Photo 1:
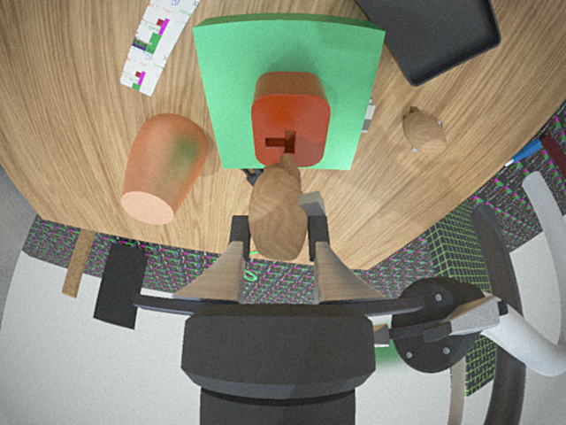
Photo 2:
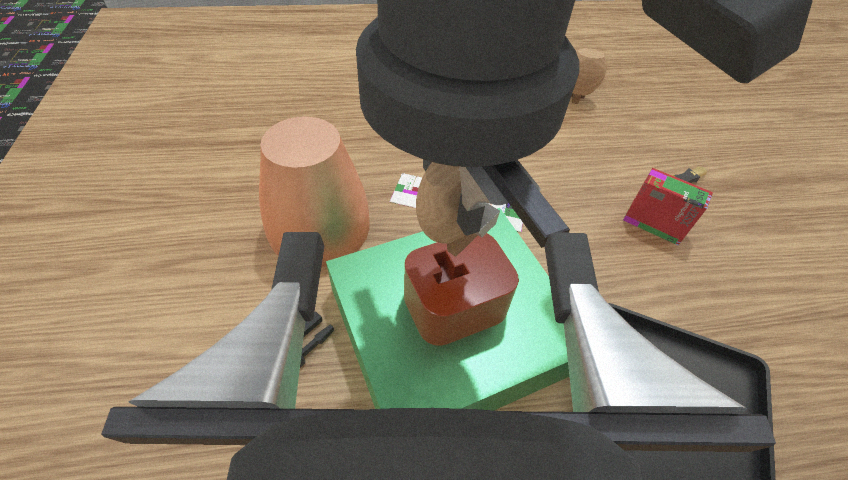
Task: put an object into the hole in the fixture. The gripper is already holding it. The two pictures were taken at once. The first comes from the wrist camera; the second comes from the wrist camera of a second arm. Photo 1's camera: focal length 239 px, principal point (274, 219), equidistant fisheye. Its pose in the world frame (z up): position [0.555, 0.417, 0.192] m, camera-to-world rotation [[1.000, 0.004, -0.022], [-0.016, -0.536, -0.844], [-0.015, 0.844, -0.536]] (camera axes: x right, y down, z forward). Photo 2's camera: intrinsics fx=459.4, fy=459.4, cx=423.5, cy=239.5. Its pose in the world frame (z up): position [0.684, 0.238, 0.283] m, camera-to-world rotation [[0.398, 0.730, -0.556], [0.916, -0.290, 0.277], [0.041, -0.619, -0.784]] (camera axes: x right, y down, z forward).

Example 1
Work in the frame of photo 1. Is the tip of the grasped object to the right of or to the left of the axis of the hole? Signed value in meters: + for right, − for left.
0.0000
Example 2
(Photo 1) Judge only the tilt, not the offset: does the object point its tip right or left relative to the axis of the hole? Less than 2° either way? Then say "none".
none
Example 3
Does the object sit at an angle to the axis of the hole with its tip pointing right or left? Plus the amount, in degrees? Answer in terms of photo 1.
Right, 1°
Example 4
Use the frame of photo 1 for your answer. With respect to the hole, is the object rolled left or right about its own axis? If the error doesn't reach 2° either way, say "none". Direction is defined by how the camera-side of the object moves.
Left
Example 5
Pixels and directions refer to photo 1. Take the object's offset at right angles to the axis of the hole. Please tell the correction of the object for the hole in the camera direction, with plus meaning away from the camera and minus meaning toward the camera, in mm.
+2.3 mm
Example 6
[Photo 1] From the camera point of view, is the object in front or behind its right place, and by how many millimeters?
In front, 2.3 mm
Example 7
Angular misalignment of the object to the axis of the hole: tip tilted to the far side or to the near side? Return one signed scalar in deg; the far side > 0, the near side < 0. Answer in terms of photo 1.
-7
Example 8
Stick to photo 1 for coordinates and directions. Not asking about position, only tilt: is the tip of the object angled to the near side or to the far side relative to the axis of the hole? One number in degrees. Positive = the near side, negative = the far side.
7
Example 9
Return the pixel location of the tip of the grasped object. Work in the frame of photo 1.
(280, 165)
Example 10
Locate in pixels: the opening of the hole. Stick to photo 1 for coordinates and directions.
(280, 143)
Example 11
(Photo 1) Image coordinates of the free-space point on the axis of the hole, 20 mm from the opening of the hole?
(280, 164)
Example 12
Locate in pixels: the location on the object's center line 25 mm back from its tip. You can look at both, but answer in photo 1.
(279, 204)
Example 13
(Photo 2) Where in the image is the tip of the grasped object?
(454, 238)
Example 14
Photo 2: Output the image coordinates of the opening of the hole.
(446, 265)
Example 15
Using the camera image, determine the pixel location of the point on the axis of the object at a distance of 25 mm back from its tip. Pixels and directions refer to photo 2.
(452, 207)
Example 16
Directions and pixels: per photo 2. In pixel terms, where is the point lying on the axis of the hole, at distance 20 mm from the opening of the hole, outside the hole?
(449, 243)
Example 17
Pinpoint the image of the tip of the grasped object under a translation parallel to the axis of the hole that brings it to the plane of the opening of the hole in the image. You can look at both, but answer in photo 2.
(450, 263)
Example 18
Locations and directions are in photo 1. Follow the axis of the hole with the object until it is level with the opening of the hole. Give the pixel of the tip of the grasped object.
(280, 140)
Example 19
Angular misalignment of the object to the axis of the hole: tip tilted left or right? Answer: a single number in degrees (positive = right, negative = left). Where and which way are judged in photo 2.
7
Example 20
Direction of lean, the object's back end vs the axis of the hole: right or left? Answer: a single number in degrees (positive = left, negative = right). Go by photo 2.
7
